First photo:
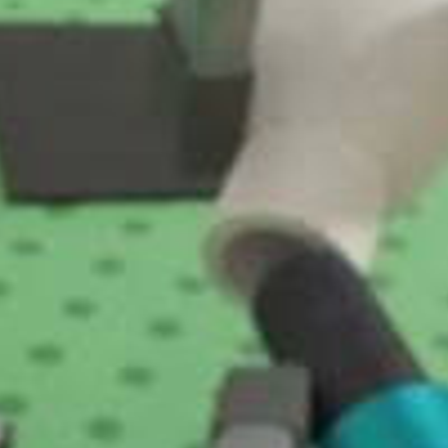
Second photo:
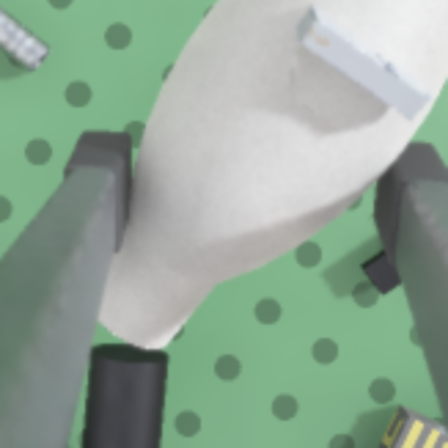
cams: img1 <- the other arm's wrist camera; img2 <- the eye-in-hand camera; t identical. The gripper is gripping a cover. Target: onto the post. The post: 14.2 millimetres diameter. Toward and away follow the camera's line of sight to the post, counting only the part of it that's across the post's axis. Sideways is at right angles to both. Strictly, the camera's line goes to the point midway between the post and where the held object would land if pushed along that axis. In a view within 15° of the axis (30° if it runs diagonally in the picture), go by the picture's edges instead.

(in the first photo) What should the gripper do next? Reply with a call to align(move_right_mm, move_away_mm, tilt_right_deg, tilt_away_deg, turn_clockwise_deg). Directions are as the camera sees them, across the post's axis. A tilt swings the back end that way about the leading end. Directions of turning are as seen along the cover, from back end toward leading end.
align(1.4, 0.8, -36, 1, 0)
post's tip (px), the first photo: [309, 304]
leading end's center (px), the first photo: [277, 272]
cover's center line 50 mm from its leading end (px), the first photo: [377, 23]
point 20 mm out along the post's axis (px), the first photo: [264, 225]
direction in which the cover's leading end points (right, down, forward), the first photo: [-0.28, 0.75, -0.60]
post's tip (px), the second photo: [129, 352]
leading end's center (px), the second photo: [124, 308]
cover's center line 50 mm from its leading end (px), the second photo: [295, 91]
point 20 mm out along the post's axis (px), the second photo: [140, 242]
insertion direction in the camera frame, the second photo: [-0.09, 1.00, 0.02]
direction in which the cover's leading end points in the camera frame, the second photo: [-0.56, 0.76, 0.34]
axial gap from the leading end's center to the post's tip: 7.9 mm
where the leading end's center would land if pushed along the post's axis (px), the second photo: [120, 351]
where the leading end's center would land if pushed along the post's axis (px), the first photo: [295, 305]
